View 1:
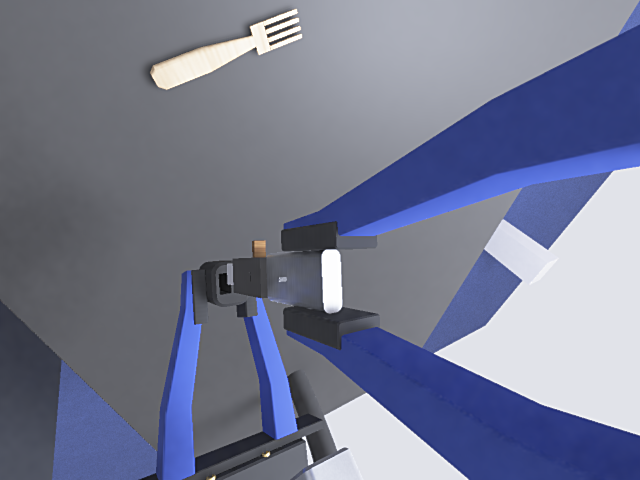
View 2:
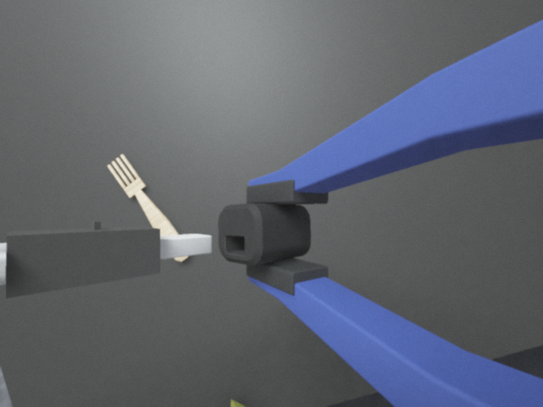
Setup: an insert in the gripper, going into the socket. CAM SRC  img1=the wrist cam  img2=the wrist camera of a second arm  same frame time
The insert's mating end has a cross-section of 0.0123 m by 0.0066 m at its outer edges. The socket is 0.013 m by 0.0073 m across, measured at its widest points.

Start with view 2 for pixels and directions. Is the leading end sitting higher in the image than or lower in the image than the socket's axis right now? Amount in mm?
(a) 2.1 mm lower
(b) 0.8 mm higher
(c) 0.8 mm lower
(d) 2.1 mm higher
d
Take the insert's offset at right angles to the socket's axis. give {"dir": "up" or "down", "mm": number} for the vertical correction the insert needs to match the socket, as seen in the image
{"dir": "down", "mm": 2.1}
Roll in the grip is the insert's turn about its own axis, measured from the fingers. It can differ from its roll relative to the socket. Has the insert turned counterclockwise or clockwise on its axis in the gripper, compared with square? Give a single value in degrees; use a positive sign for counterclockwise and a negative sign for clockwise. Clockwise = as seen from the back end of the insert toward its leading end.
0.0
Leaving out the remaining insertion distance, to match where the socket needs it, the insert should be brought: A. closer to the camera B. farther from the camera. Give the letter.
A
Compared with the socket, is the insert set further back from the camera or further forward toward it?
Further back
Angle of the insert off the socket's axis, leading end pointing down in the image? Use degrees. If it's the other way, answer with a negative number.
0.1
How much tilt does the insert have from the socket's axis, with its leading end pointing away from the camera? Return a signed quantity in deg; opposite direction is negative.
-0.7
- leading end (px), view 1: (232, 273)
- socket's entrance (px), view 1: (225, 283)
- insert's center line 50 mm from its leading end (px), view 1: (270, 276)
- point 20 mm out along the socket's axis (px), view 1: (236, 285)
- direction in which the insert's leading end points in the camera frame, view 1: [-0.59, 0.05, 0.81]
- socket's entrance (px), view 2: (234, 245)
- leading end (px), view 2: (204, 242)
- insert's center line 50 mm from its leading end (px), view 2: (31, 259)
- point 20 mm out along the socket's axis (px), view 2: (187, 250)
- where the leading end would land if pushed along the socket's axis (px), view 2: (225, 240)
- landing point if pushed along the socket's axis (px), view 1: (226, 272)
